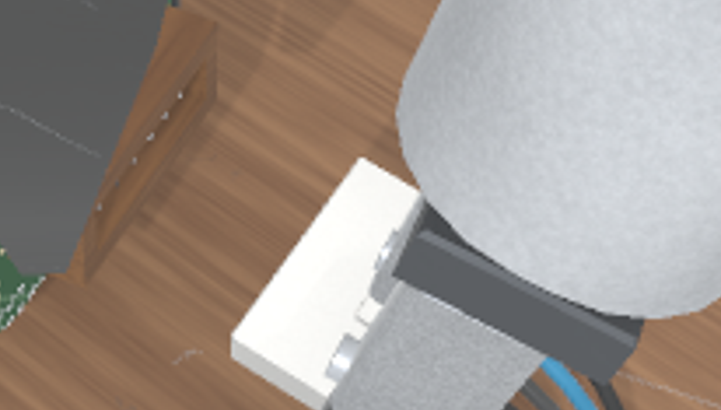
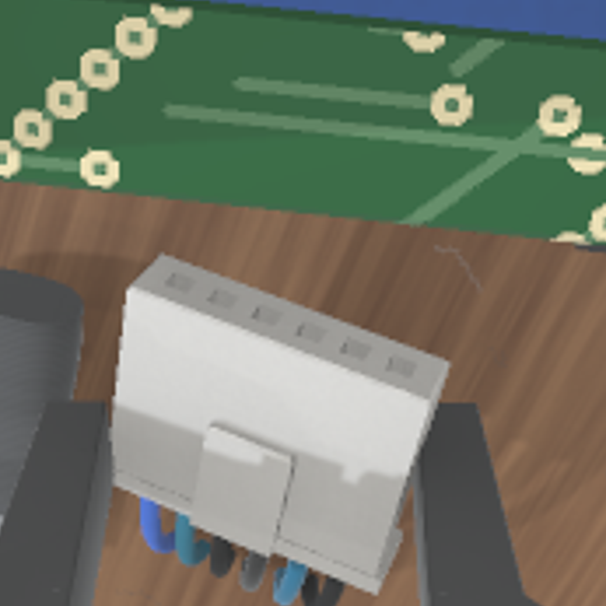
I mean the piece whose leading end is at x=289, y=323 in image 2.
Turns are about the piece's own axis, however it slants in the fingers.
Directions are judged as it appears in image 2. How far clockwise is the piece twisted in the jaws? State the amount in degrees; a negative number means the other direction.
20
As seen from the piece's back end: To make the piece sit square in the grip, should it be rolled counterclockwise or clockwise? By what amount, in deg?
20 degrees clockwise
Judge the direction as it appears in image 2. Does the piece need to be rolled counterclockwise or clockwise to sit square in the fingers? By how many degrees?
20 degrees counterclockwise
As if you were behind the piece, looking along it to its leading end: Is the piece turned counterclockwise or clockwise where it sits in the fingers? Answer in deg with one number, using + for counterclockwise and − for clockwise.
20
